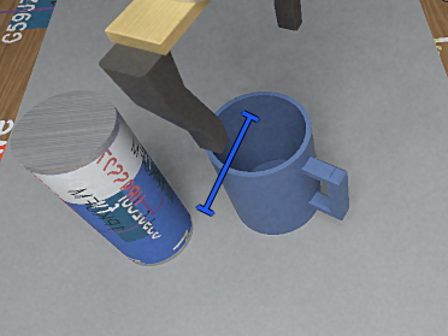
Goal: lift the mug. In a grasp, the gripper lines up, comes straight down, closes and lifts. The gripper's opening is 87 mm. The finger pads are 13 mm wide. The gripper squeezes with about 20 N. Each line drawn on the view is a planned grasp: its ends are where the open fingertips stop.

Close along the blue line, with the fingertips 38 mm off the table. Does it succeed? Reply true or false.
false
